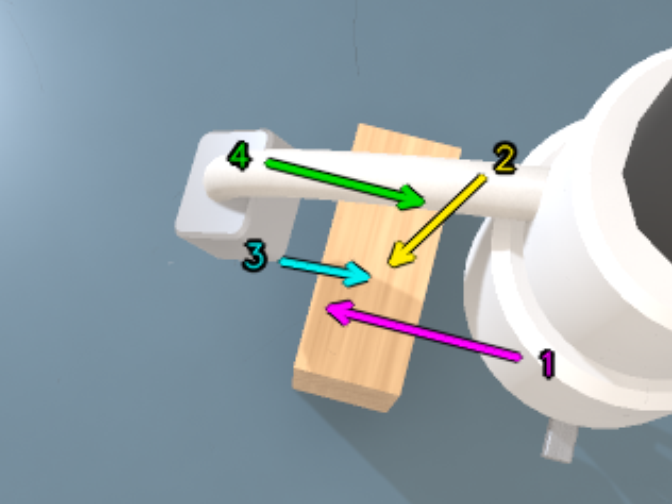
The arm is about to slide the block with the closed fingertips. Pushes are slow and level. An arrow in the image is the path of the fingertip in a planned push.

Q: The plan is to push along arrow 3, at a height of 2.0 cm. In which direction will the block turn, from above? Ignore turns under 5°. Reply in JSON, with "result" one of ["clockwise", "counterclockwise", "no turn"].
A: {"result": "no turn"}

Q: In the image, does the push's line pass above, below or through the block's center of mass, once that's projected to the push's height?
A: Through it

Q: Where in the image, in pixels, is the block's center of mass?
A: (373, 273)

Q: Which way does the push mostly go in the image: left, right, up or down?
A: right

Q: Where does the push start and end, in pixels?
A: From (283, 261) to (365, 277)
